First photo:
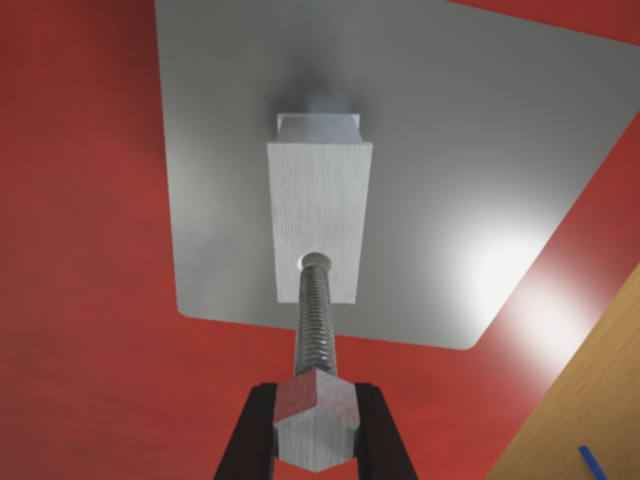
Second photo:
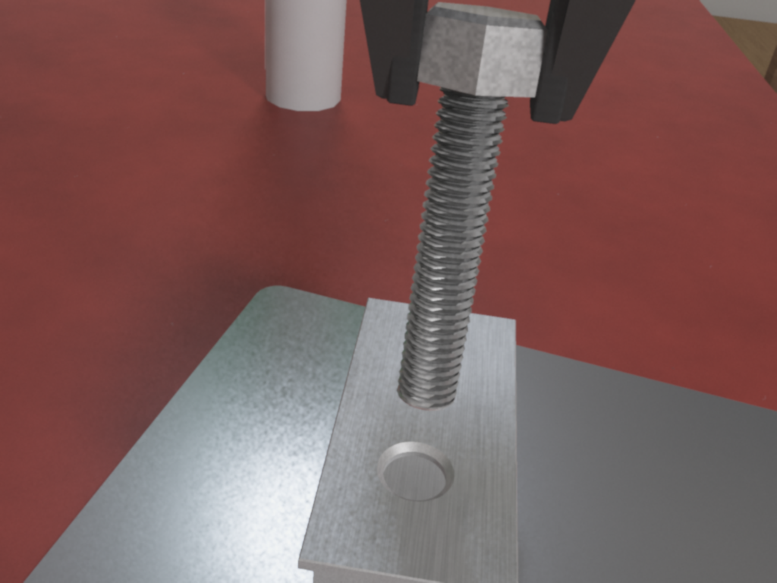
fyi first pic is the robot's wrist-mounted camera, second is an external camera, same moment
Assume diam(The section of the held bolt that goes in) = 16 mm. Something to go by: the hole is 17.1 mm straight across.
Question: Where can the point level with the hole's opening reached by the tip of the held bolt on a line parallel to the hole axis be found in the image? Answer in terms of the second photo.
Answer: [417, 447]
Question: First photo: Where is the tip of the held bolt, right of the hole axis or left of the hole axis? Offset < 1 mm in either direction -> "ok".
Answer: ok
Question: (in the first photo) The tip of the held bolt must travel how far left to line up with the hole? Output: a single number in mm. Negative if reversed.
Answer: 0
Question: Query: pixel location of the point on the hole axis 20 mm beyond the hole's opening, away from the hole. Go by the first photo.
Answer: [314, 287]
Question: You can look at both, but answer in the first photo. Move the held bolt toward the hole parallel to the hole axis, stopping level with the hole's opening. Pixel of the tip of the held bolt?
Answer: [314, 253]
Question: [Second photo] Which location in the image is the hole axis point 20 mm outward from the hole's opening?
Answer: [424, 416]
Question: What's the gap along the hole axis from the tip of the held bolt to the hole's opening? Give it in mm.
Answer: 19 mm
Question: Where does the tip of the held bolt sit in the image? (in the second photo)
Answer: [425, 395]
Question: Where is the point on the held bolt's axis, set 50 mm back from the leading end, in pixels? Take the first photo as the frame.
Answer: [315, 336]
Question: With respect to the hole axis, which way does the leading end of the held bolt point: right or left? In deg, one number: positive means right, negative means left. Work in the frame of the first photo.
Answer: 0
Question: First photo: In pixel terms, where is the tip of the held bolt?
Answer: [314, 275]
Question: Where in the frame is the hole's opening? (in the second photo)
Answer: [415, 470]
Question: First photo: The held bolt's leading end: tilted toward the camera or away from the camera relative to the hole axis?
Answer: away
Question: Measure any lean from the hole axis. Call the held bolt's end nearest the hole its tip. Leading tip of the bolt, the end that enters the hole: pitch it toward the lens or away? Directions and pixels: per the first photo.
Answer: Toward the lens
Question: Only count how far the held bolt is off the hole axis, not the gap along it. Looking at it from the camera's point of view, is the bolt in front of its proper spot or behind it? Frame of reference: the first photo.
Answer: front
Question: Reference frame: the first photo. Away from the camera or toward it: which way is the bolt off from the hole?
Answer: toward
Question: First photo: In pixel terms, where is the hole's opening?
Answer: [314, 264]
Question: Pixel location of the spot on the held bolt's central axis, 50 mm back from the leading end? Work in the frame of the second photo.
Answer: [454, 217]
